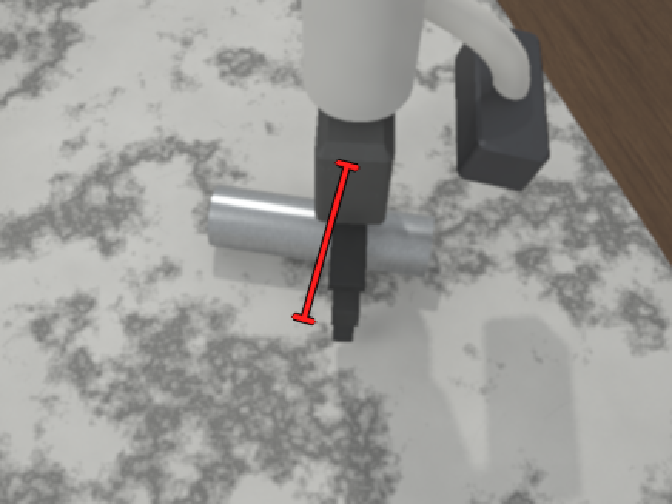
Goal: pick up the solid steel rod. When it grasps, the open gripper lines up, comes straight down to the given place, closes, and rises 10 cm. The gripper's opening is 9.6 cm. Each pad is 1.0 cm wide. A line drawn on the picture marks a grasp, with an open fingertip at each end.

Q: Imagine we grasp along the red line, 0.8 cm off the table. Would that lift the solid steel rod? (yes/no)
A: yes
